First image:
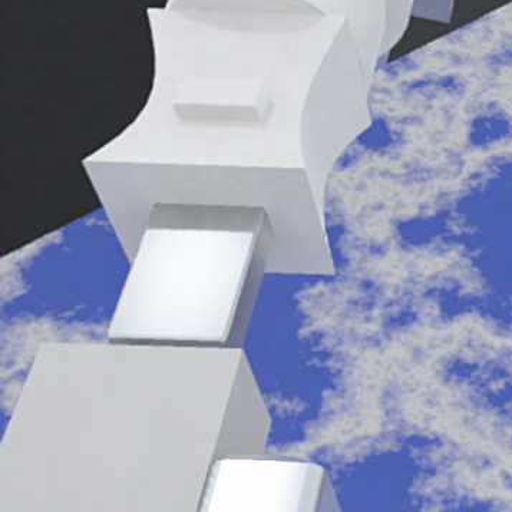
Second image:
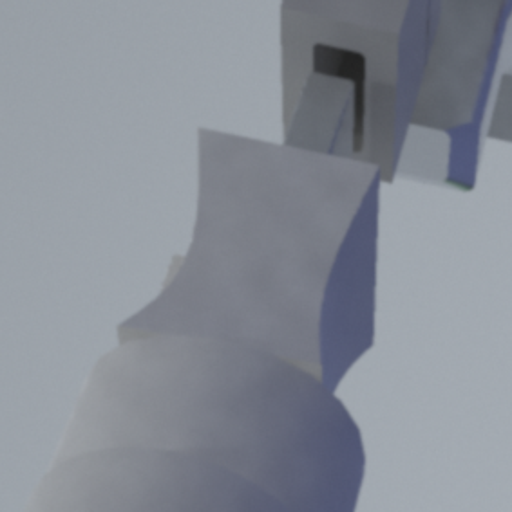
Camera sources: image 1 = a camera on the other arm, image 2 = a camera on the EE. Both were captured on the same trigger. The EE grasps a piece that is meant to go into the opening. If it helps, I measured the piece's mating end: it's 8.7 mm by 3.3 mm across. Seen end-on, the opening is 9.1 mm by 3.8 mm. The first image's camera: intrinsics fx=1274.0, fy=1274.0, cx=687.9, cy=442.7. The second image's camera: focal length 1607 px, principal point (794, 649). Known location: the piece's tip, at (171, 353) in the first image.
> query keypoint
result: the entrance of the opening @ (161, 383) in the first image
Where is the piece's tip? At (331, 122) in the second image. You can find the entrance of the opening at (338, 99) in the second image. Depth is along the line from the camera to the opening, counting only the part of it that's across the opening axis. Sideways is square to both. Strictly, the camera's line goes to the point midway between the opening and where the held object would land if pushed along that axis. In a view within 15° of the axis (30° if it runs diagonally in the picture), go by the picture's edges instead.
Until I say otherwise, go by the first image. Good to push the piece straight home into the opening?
Yes. It's lined up and straight, so push it straight in.
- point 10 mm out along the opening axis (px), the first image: (194, 279)
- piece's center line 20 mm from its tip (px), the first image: (233, 163)
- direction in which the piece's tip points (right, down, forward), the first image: [-0.02, 0.81, -0.58]
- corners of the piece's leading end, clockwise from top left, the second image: (309, 71), (354, 81), (352, 171), (309, 162)
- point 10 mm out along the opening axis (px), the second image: (310, 184)
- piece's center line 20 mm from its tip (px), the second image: (270, 307)
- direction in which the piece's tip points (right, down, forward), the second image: [0.04, -0.81, 0.58]
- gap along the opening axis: 2.8 mm
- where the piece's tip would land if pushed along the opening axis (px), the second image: (339, 100)
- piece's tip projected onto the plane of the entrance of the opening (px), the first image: (161, 383)
